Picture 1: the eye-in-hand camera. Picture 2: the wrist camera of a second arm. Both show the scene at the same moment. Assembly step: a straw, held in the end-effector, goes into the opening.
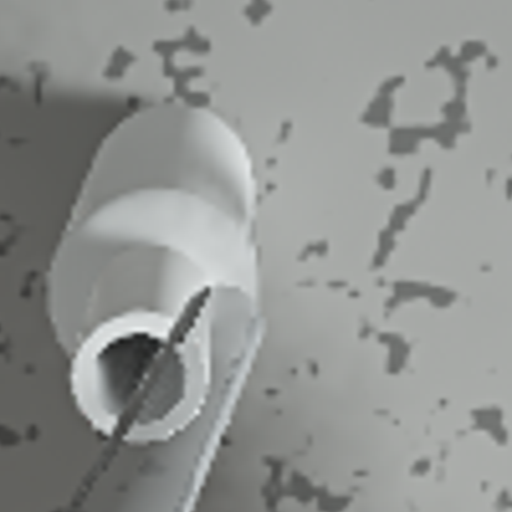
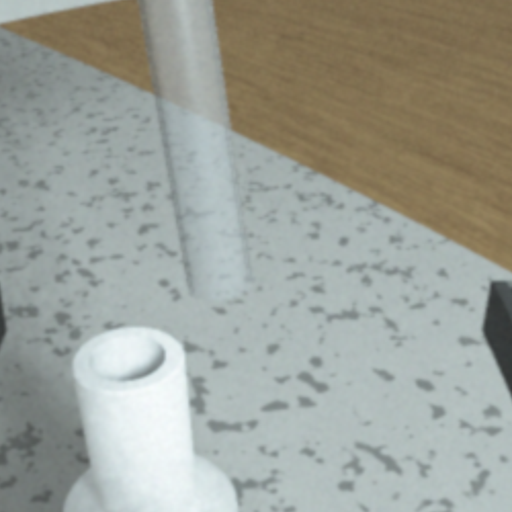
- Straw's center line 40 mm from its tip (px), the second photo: [178, 23]
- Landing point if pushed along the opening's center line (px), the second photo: [225, 362]
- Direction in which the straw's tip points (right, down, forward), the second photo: [0.14, 0.89, 0.44]
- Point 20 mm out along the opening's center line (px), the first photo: [128, 441]
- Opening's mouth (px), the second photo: [127, 357]
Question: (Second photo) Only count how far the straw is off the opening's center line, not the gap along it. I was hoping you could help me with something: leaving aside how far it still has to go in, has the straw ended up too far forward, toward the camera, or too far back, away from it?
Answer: forward
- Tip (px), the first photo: [221, 326]
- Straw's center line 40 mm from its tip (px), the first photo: [147, 475]
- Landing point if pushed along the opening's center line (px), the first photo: [222, 288]
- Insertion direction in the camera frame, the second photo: [0.04, 0.83, 0.55]
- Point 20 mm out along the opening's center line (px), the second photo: [113, 251]
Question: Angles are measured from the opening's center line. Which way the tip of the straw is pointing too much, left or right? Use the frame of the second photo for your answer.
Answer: It points too much to the right.
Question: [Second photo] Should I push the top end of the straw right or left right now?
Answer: Right
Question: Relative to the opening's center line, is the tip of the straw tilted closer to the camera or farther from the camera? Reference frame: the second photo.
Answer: Closer
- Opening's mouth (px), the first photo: [138, 379]
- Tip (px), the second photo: [220, 286]
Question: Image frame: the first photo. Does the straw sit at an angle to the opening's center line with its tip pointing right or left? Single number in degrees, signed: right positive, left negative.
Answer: 9
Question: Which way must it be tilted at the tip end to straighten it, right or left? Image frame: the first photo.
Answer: left
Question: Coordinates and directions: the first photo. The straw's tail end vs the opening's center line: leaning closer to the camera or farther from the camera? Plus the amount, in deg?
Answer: Farther, 1°
